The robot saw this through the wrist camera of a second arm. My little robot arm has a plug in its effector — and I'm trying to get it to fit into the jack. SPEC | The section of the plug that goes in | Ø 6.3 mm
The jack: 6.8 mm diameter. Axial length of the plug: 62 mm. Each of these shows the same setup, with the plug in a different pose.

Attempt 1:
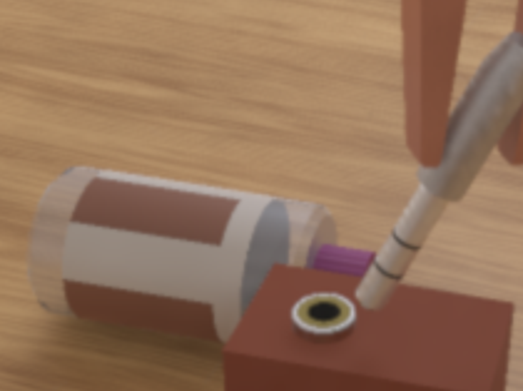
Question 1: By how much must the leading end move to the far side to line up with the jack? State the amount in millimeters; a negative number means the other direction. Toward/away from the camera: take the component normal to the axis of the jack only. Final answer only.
+4.8
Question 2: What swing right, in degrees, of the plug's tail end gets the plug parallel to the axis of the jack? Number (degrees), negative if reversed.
-25
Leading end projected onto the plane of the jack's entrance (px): (368, 326)

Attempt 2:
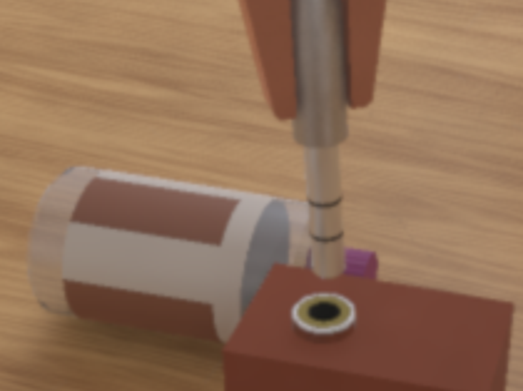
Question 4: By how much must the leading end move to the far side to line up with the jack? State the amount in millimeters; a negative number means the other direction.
+3.0
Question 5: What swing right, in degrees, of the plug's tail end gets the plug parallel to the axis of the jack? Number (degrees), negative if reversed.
+3
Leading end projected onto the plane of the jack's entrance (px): (329, 320)

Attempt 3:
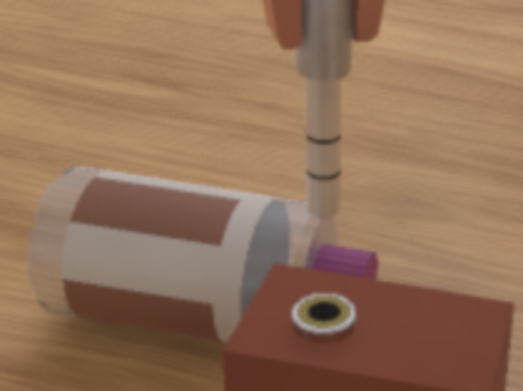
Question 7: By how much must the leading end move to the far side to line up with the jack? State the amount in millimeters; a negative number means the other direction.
0.0
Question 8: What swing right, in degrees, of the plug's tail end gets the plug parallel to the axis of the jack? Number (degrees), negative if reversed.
0
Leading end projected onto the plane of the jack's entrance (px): (324, 311)

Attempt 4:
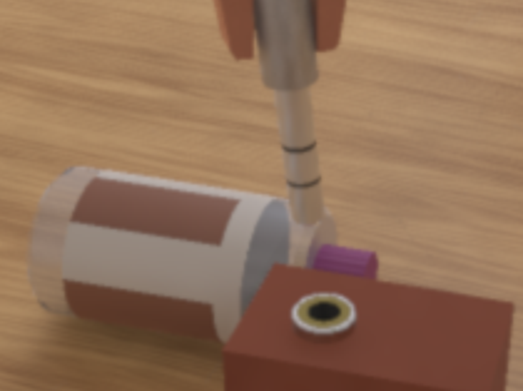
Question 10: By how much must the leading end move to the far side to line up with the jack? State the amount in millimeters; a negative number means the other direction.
+0.3
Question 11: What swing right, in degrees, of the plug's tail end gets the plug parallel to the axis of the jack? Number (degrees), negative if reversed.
+5
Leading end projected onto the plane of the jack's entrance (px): (309, 312)

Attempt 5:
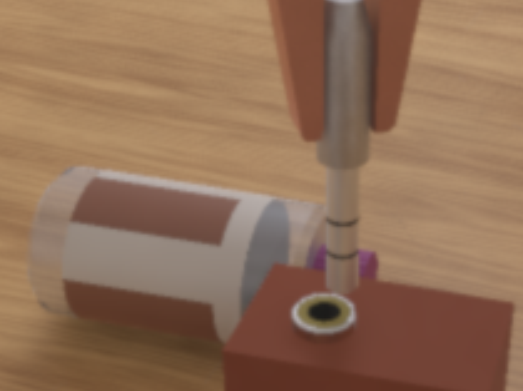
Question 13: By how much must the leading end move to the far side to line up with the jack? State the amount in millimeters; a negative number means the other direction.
-1.4
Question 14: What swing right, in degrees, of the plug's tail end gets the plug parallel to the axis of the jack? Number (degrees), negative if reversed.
0
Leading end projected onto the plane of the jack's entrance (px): (342, 307)

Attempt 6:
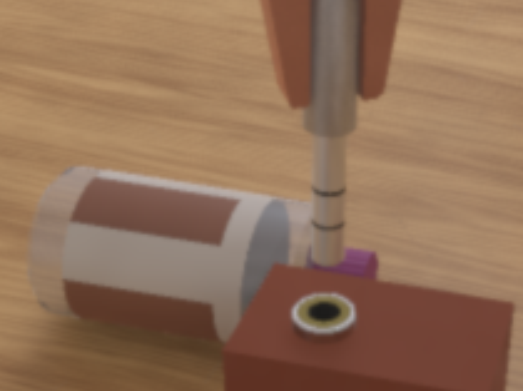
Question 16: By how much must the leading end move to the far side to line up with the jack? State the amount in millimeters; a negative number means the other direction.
-1.7
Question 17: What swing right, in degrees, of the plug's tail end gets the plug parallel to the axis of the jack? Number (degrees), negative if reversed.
-1
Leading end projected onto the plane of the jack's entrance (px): (328, 306)

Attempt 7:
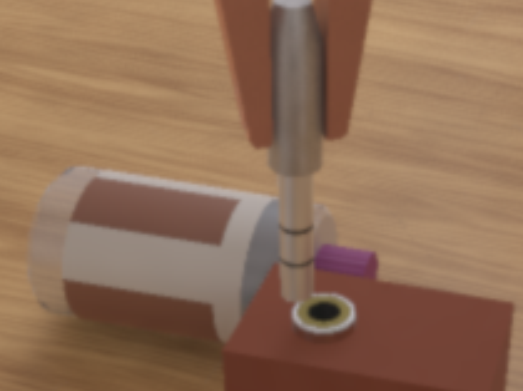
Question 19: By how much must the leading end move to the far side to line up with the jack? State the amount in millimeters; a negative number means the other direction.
+1.2
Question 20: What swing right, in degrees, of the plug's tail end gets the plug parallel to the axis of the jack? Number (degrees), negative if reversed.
0
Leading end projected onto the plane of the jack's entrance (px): (298, 316)

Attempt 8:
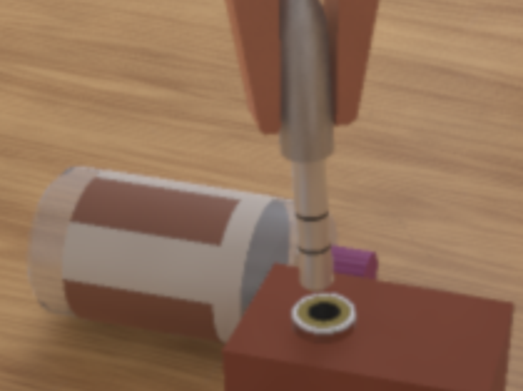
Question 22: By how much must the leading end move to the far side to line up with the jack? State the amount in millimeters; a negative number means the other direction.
+0.3
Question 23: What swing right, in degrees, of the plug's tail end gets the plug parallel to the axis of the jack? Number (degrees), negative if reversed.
+3
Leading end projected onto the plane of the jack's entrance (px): (317, 312)
